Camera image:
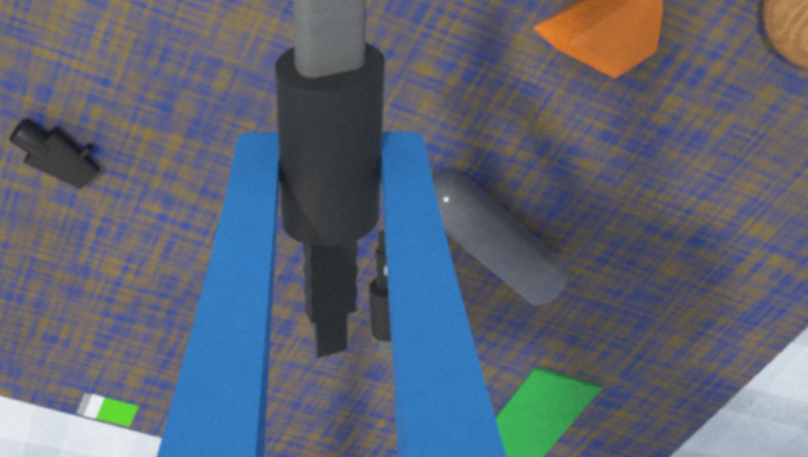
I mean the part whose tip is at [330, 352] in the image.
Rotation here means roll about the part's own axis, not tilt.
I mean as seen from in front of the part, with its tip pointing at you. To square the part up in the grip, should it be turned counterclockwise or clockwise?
counterclockwise
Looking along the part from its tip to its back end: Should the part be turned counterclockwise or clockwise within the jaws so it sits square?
counterclockwise
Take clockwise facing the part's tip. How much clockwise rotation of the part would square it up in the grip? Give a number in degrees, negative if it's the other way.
-20.3
